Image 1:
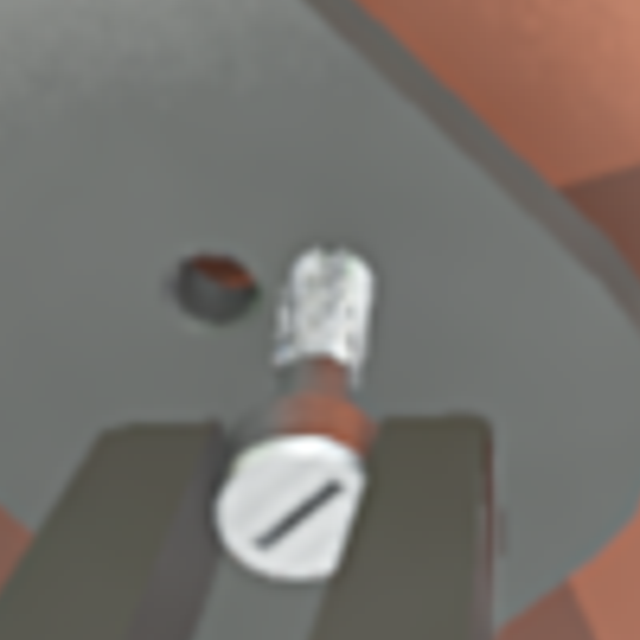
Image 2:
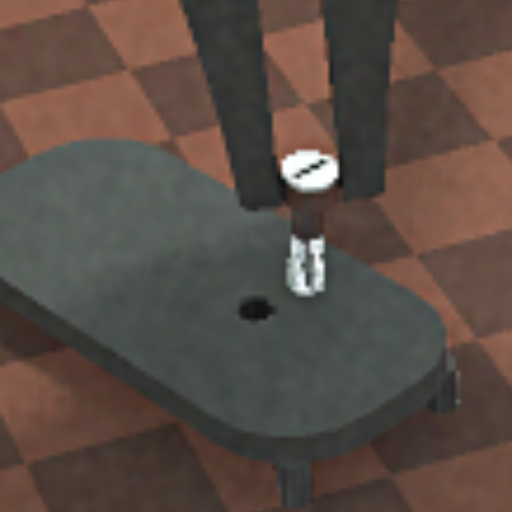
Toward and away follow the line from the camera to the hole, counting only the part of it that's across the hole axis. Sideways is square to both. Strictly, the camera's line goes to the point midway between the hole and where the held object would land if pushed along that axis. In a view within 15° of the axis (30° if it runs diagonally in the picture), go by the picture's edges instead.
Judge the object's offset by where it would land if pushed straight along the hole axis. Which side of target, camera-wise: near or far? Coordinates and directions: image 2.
Far.
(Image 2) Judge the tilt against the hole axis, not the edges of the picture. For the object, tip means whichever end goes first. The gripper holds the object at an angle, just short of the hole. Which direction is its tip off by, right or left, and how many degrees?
Left, 7 degrees
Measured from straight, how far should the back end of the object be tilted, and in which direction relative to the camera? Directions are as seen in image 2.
3°, away from the camera
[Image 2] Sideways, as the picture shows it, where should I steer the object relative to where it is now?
Further left
